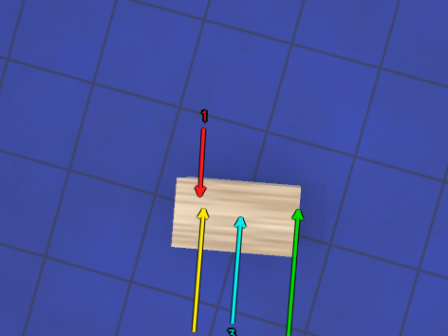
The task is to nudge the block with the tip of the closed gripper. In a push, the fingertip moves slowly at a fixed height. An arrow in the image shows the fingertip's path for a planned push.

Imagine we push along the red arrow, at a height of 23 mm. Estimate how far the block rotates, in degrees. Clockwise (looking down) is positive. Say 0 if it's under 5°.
-22
